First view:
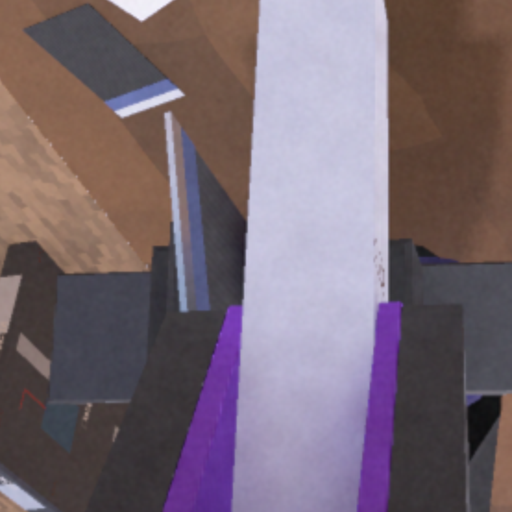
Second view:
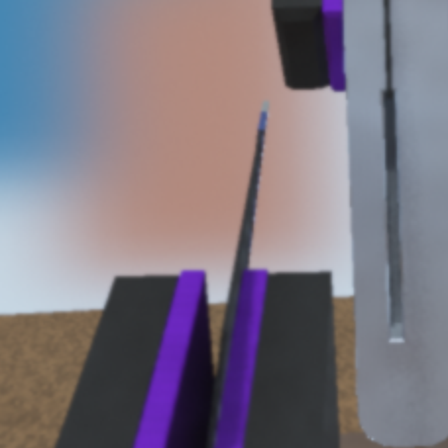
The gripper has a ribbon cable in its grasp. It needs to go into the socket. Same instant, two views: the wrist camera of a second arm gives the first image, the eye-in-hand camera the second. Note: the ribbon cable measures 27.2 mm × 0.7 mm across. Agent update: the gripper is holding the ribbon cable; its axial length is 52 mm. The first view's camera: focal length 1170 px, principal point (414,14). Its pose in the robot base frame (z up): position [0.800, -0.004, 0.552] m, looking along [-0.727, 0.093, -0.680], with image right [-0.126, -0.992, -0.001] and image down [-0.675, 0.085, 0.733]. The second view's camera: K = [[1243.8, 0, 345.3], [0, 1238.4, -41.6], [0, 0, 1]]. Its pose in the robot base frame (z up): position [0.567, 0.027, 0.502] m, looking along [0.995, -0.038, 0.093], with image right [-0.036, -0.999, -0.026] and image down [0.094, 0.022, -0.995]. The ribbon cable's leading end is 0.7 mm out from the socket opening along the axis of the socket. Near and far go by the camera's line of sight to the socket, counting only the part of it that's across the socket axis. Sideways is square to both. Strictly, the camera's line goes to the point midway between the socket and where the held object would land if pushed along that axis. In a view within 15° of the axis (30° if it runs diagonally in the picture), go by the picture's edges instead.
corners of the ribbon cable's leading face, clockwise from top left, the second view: (262,104), (269,105), (240,338), (234,337)
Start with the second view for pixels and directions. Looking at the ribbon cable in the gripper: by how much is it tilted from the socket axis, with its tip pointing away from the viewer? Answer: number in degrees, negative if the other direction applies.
1
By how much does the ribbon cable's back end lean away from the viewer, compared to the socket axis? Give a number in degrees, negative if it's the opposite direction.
-1
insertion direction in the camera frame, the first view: [-0.05, -0.46, -0.88]
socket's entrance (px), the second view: (392,218)
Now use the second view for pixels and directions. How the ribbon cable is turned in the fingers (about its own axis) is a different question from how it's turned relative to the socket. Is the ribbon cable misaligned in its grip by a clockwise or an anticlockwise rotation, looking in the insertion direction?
Clockwise
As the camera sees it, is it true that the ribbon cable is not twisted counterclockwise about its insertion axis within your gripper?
Yes
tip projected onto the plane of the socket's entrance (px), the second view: (251,221)
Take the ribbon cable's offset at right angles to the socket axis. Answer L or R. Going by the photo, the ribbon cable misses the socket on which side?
L
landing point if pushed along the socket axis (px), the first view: (175,230)
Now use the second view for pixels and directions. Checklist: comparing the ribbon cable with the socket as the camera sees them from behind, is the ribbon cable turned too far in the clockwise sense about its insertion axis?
Yes
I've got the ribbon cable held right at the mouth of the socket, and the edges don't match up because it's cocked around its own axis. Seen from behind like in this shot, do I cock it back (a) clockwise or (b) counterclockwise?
b
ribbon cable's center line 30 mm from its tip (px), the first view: (242,305)
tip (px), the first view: (177,232)
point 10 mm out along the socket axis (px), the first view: (334,254)
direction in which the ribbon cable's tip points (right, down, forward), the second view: [-0.01, -0.17, 0.99]
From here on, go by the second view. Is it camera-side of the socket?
No.
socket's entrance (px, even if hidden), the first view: (322,226)
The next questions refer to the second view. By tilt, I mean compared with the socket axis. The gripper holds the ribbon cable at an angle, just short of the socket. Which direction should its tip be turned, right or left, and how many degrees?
Right, 2 degrees
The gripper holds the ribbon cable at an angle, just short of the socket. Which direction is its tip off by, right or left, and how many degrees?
Left, 2 degrees
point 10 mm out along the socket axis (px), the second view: (394,256)
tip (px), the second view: (251,223)
